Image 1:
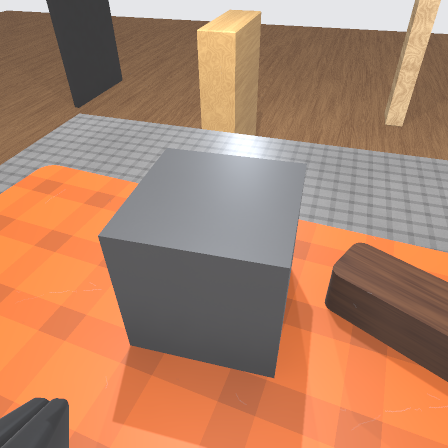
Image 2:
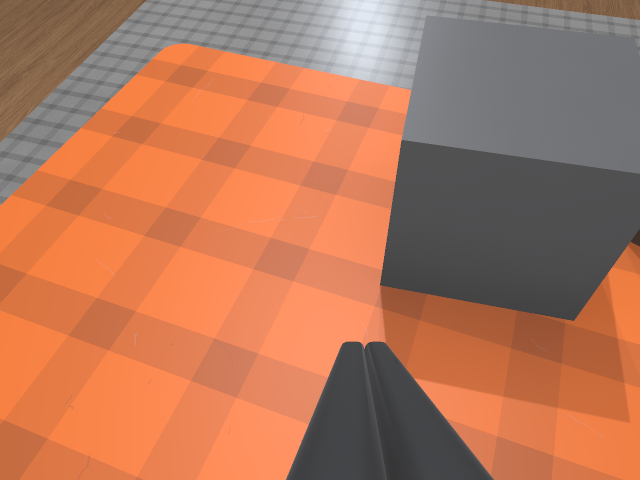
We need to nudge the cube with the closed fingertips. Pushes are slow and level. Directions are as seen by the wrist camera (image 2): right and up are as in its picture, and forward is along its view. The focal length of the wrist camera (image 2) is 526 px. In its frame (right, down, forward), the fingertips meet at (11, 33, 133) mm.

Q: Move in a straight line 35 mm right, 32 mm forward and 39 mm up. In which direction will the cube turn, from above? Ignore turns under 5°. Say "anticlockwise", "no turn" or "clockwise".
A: no turn
